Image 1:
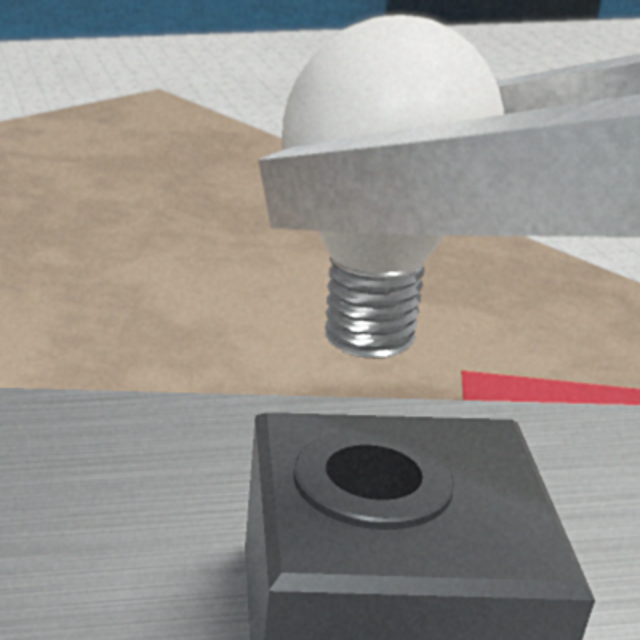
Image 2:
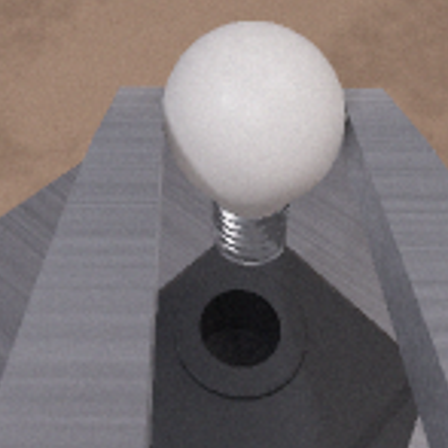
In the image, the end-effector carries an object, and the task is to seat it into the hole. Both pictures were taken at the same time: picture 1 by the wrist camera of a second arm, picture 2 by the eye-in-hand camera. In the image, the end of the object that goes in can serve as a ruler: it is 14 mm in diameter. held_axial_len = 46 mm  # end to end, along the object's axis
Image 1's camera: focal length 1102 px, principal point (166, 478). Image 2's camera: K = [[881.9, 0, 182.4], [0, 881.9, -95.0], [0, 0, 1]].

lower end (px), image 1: (369, 338)
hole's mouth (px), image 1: (373, 471)
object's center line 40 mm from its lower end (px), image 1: (396, 68)
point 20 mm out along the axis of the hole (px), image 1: (391, 363)
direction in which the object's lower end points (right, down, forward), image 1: [0.02, 0.81, 0.58]
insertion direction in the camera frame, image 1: [-0.02, 0.81, 0.58]
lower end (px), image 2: (249, 234)
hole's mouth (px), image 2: (240, 327)
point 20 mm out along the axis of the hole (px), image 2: (244, 265)
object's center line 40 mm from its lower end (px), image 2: (254, 73)
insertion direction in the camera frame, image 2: [0.00, 0.82, 0.57]
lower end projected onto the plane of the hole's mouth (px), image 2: (244, 302)
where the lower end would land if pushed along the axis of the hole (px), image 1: (352, 456)

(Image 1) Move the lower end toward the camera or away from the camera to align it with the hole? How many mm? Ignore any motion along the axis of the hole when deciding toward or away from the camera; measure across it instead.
toward, 3.4 mm

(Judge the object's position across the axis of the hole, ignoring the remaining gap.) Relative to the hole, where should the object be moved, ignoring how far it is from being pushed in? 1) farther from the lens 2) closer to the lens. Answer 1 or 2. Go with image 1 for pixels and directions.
2

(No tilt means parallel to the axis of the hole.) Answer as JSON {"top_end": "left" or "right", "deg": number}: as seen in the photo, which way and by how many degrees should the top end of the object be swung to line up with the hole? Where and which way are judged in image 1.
{"top_end": "right", "deg": 2}

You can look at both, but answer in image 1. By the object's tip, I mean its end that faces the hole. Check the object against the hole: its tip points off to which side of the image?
Right

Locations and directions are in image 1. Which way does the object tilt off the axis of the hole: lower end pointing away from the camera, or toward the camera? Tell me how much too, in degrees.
away, 1 deg
